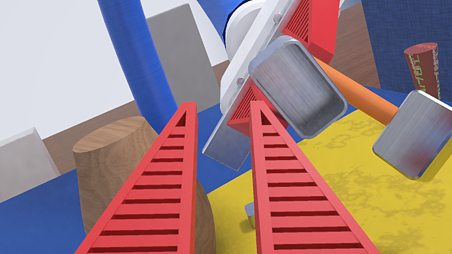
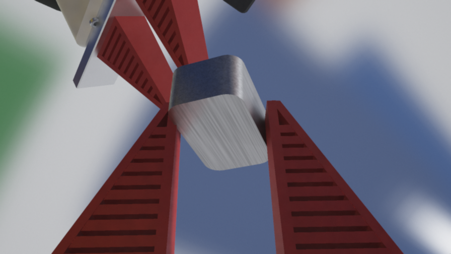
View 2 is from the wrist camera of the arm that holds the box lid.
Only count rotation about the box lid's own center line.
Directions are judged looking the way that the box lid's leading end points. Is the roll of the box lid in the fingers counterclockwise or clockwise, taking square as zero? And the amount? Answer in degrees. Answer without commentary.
Counterclockwise, 20°
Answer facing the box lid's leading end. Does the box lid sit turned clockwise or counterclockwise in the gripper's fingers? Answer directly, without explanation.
Clockwise
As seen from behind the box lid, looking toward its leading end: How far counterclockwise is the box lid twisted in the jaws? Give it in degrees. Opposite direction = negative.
20
